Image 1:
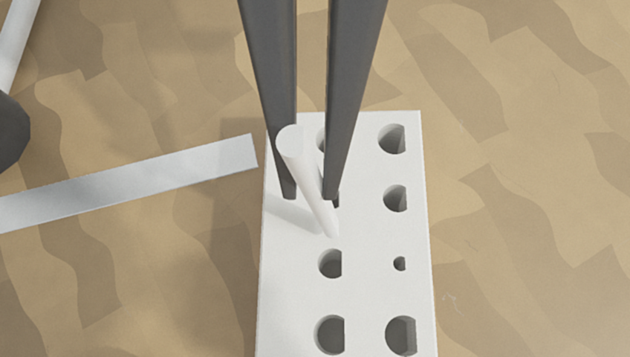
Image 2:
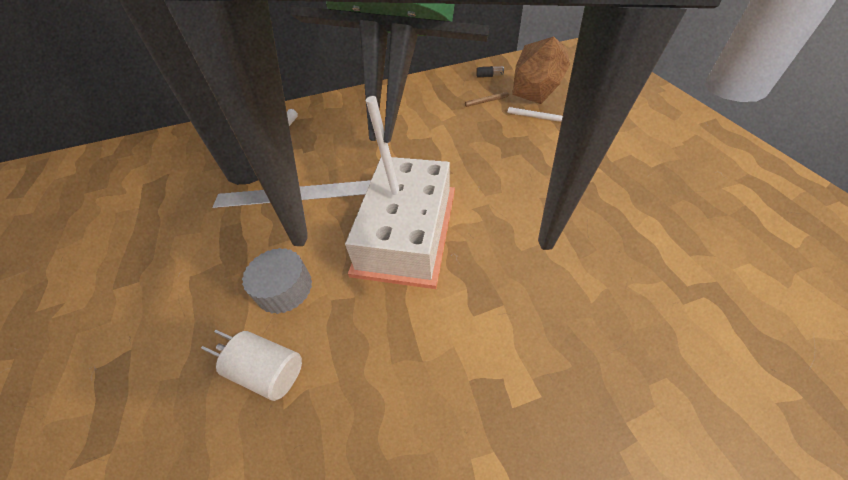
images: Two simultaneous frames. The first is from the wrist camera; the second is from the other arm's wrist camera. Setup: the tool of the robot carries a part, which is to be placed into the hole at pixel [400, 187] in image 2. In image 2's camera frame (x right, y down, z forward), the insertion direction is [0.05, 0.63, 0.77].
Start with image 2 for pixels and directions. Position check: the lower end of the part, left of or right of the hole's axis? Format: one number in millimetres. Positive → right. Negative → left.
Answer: -4.4
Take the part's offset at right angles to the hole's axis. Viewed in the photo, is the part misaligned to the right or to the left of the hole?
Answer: Left
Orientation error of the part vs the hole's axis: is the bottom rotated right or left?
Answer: right
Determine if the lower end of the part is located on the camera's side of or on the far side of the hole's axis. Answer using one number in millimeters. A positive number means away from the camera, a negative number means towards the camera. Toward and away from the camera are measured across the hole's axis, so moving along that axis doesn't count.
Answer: -13.8
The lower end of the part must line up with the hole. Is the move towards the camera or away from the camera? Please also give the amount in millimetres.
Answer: 13.8 mm away
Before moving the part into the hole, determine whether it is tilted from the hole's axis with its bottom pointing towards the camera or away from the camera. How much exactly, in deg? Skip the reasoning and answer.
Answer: 1° towards
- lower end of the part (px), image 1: (333, 229)
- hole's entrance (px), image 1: (332, 198)
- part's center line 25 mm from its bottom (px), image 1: (325, 212)
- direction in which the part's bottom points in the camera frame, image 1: [0.14, 0.32, 0.94]
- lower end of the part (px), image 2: (395, 191)
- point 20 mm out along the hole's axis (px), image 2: (397, 169)
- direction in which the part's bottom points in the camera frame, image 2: [0.13, 0.63, 0.76]
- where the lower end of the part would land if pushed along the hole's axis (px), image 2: (397, 199)
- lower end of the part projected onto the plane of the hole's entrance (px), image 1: (333, 234)
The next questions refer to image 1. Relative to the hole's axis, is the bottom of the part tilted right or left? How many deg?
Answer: 4° right
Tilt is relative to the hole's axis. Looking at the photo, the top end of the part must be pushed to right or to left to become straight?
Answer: right
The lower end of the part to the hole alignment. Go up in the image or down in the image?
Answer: up
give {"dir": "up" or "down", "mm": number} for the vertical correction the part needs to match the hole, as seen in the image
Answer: {"dir": "up", "mm": 14.5}
